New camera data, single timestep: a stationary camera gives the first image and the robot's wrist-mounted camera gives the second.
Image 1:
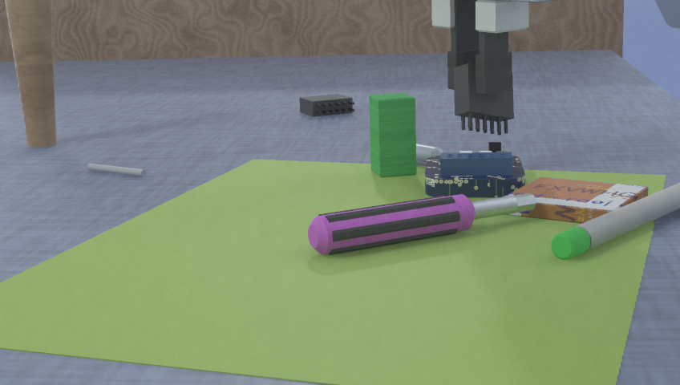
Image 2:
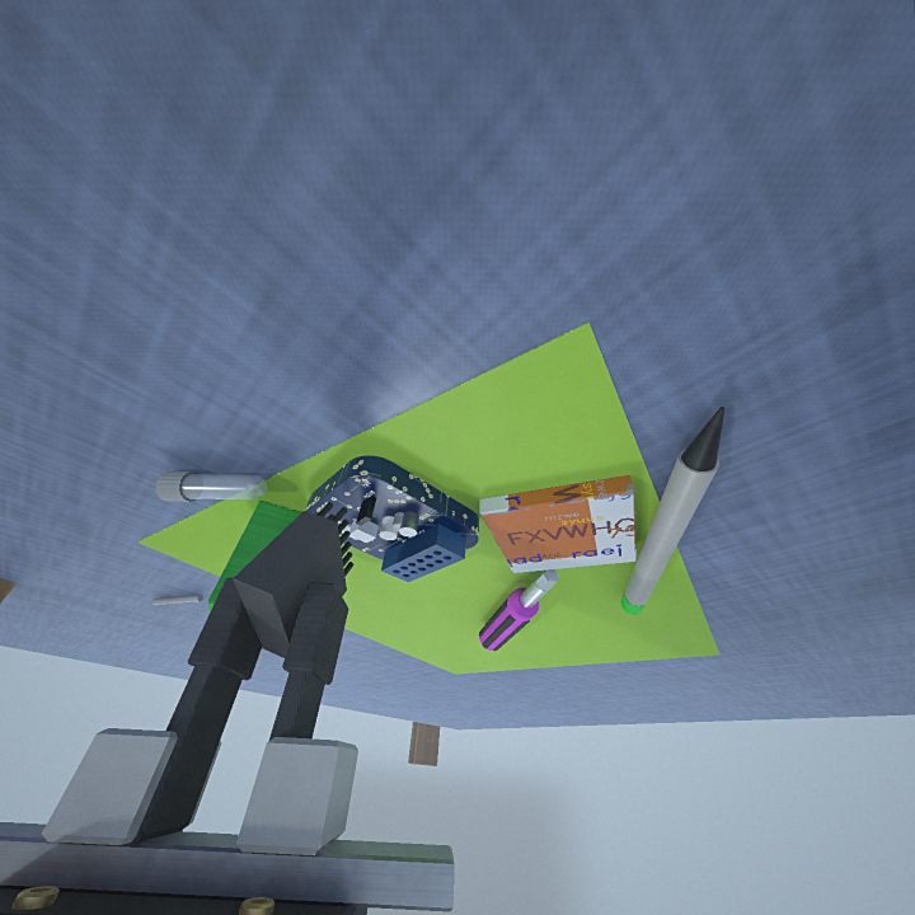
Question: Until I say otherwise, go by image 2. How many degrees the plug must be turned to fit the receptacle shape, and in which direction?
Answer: 41° clockwise
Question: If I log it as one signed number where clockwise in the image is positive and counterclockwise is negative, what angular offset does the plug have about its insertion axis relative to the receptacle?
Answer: -41°
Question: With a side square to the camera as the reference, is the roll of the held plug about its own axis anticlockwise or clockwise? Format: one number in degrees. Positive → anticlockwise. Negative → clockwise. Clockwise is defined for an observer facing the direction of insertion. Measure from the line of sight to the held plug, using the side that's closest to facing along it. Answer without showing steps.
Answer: 31
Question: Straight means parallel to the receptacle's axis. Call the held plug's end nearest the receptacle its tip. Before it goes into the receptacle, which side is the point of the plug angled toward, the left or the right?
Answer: It's angled toward the right.
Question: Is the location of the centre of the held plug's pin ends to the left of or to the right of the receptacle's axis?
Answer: Left
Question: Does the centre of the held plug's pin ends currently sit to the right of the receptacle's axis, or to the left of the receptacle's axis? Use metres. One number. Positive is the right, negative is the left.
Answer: -0.0296
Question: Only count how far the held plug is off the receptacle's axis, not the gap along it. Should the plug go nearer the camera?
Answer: No
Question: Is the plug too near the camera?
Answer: Yes
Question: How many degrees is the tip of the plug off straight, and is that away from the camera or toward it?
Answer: 10°, away from the camera
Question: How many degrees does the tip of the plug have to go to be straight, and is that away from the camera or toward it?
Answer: 10°, toward the camera
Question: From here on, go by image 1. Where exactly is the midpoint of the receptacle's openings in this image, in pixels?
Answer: (476, 155)
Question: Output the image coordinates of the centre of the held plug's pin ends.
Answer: (484, 131)
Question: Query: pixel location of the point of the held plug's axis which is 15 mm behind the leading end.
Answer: (484, 103)
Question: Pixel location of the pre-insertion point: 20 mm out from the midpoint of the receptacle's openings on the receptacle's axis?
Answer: (476, 114)
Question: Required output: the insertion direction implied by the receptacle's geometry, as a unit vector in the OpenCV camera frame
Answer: [0.03, 0.97, 0.23]
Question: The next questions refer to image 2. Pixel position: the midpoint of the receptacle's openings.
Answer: (421, 565)
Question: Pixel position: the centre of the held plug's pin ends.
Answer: (341, 535)
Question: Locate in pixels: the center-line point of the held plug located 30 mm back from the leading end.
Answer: (274, 615)
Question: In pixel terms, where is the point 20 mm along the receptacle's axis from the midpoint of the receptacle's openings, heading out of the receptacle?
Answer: (413, 617)
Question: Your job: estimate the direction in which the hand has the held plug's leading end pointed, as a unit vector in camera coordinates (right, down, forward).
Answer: [0.33, -0.52, 0.79]
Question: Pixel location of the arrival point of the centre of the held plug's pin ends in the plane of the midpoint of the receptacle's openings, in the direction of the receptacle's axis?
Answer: (346, 521)
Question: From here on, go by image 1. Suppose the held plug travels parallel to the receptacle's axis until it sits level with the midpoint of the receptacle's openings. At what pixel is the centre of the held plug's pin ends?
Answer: (485, 141)
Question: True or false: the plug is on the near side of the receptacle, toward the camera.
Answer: False
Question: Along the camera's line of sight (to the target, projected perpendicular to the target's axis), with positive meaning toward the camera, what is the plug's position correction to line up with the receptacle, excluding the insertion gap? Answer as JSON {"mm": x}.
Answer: {"mm": 37.4}
